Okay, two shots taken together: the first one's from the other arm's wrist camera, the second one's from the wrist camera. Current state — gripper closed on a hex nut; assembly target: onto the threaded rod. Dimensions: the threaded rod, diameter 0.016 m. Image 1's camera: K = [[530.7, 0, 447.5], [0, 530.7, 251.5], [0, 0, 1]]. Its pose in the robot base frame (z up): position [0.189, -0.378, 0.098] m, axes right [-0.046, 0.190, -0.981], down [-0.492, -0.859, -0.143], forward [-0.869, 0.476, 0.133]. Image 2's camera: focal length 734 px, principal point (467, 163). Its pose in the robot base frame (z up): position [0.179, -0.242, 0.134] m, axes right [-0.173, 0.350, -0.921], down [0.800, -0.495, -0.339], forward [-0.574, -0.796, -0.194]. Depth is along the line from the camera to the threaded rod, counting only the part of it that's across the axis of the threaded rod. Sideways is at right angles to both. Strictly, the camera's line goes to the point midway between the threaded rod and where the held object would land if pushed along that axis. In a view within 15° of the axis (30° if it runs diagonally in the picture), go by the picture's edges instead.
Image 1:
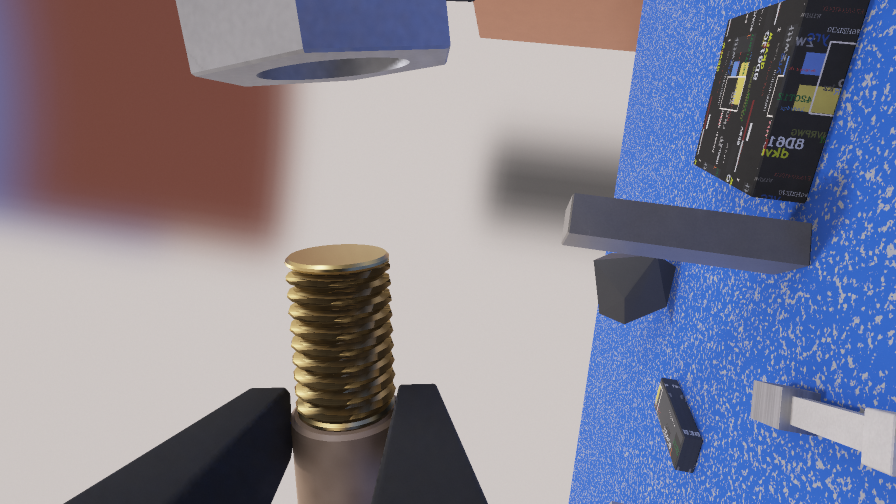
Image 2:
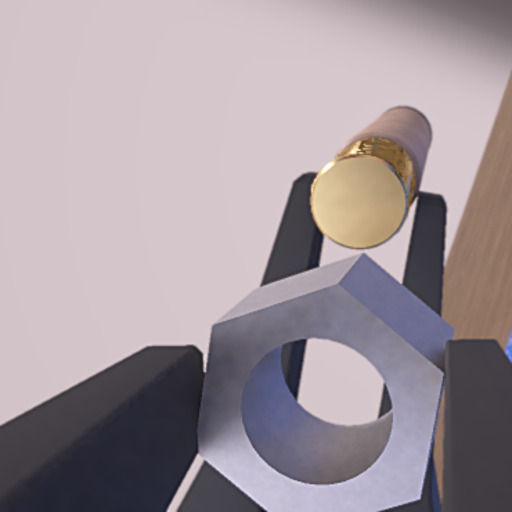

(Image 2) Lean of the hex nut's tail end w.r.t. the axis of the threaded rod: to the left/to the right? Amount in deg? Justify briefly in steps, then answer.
Leading end at (345, 362)
10 mm back along its center line: (325, 397)
If it were straight, that would be at (333, 398)
The difference has a component of 7.7 px to the left
At about 8.8 px/mm, that's 7.7 / 8.8 = 0.9 mm
Its tail end leans asin(0.9 / 10) = 5° that way, so its leading end points to the right
So: Left, 5 degrees
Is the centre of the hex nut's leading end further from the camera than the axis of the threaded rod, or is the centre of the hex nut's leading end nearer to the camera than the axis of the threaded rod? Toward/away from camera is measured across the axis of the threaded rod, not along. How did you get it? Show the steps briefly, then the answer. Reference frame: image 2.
Image 2: leading end at (345, 362), threaded rod at (359, 202)
Image 1: leading end at (334, 69), threaded rod at (337, 253)
Let g be the gap along the axis, d the offset away from image 2's camera, and s the offset to the right in image 2
s ≈ 7.6 mm
In image 2 it looks 18.0 mm out along the axis: 0.22 g + 0.96 d - 0.14 s = 18.0
In image 1 it looks 20.6 mm out along the axis: 0.98 g - 0.19 d - 0.09 s = 20.6
Solving: g = 24.5 mm, d = 14.2 mm
So: Further
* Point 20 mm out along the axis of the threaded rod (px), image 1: (329, 116)
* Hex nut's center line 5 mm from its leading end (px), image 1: (327, 22)
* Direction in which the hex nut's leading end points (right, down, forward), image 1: [0.11, 0.97, 0.24]
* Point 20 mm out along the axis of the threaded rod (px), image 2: (340, 231)
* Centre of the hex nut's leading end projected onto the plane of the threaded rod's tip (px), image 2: (367, 301)
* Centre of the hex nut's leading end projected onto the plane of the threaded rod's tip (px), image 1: (346, 281)
